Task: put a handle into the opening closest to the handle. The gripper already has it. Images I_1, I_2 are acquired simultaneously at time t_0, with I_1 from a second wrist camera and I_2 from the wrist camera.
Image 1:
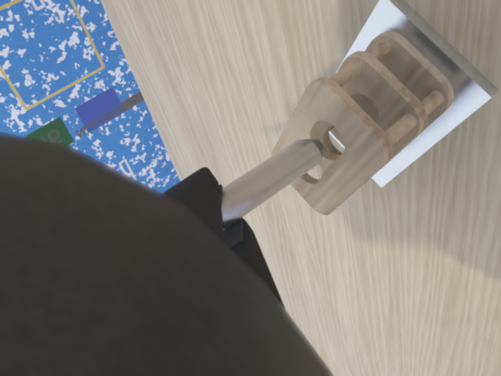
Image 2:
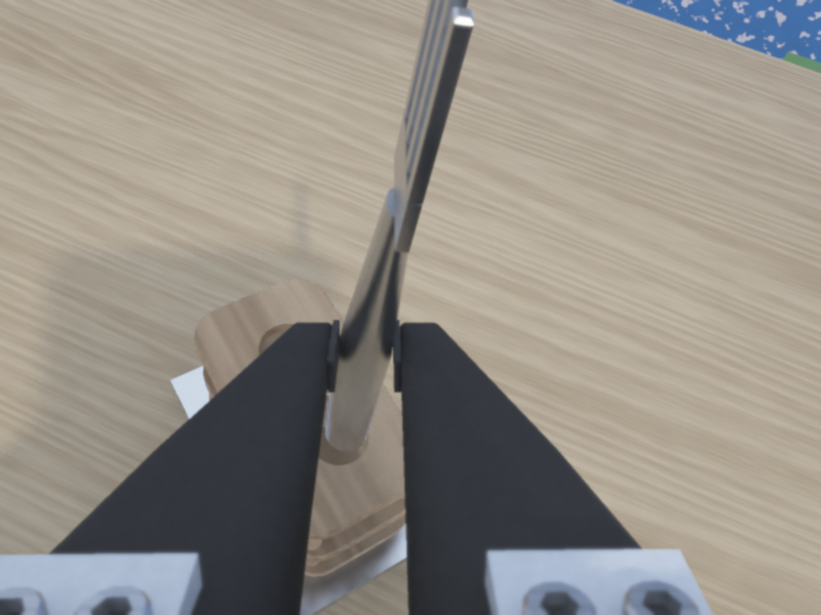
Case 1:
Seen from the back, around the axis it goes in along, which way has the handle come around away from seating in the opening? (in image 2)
Clockwise
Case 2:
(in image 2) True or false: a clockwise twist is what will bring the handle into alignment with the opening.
False
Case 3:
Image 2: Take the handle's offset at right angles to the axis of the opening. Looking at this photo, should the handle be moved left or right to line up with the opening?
It should be moved left.
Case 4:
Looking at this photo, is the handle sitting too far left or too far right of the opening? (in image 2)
It's sitting too far right.
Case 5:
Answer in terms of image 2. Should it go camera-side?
No.
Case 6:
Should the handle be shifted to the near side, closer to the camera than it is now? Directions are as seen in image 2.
No
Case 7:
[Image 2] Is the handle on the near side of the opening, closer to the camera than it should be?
Yes
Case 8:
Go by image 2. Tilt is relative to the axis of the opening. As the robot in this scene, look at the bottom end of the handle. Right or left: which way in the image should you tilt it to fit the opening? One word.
right
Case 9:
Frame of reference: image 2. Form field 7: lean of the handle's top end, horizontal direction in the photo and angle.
Right, 3°
